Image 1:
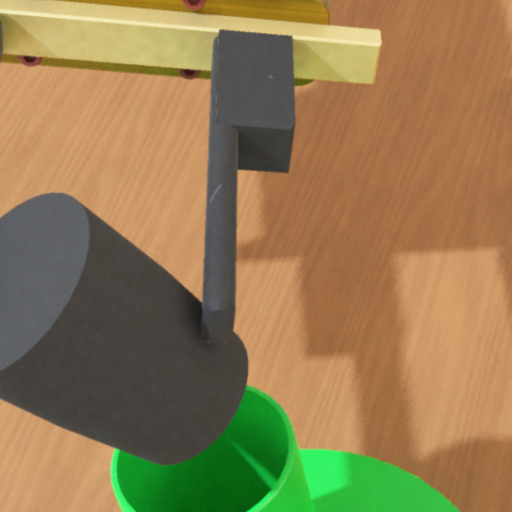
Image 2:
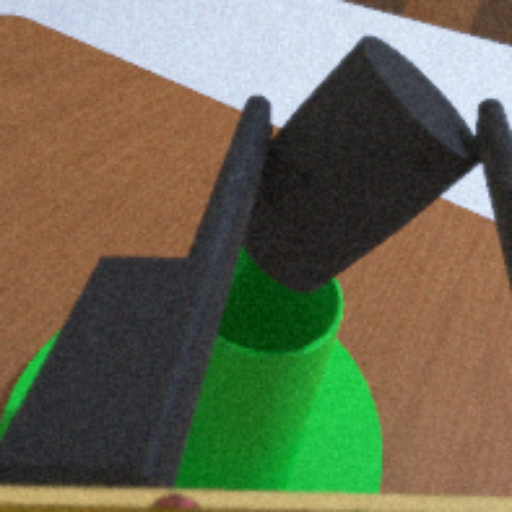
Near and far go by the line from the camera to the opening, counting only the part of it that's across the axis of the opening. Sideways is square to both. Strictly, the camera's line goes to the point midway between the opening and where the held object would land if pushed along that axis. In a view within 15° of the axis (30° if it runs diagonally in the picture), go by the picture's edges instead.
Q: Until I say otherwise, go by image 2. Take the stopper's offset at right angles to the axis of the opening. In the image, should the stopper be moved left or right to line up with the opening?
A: Right
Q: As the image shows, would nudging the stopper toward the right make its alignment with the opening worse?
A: No
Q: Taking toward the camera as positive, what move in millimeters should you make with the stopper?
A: -2 mm
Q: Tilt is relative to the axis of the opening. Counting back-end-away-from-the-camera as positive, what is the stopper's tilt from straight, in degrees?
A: 6 degrees
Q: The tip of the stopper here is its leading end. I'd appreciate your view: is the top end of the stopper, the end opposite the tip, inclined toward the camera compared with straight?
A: No
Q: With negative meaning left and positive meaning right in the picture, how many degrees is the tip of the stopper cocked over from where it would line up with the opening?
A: -29°
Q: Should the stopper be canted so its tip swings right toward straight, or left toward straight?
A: Right
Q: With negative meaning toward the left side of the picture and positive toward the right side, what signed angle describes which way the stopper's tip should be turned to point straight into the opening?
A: +29°
